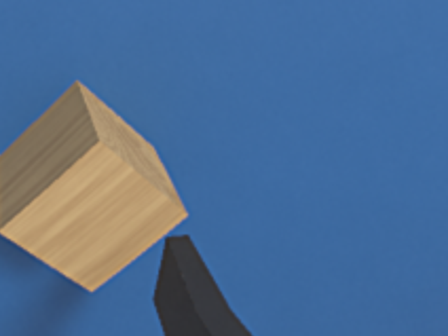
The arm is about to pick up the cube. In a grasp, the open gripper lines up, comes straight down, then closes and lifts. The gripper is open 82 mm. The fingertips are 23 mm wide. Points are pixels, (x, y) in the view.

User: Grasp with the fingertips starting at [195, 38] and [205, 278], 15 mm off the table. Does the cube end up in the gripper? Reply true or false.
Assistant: false
